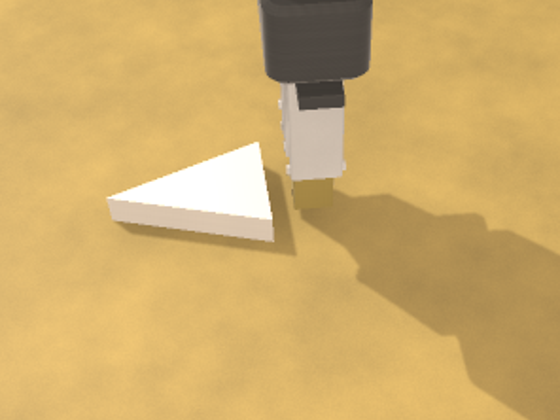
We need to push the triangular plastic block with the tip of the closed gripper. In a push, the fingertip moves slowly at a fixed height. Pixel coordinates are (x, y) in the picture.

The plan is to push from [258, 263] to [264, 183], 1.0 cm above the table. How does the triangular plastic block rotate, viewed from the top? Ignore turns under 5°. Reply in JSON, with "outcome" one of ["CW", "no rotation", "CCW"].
{"outcome": "CCW"}
